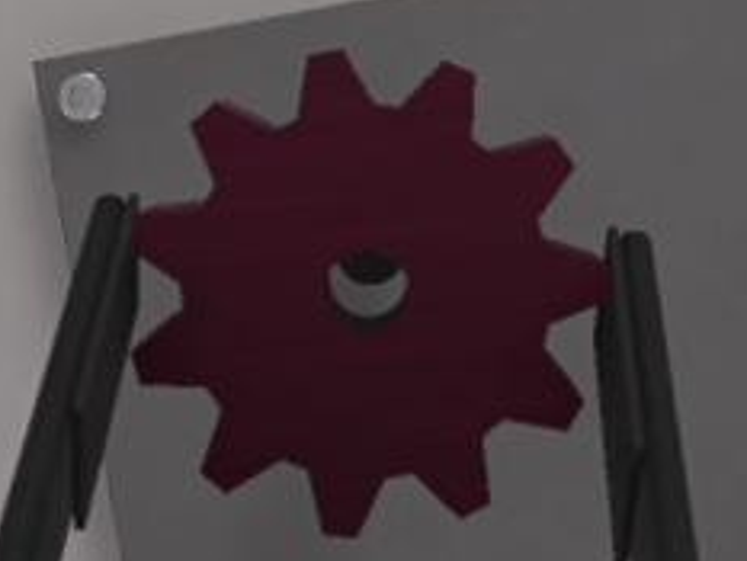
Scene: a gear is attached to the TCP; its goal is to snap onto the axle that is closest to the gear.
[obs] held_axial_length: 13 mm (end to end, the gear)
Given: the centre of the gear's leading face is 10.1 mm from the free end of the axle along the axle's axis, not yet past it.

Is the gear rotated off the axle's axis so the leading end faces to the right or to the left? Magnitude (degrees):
0 deg

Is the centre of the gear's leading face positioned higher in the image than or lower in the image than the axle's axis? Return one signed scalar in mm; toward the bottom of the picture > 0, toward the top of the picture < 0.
1.5
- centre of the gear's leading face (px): [368, 277]
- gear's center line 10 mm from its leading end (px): [367, 288]
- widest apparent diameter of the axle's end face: 57 px
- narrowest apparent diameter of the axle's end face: 56 px
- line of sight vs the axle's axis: 5 deg
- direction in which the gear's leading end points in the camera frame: [-0.01, 0.05, 1.00]
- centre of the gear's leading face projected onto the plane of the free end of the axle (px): [369, 266]
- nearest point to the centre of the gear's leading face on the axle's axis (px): [368, 261]
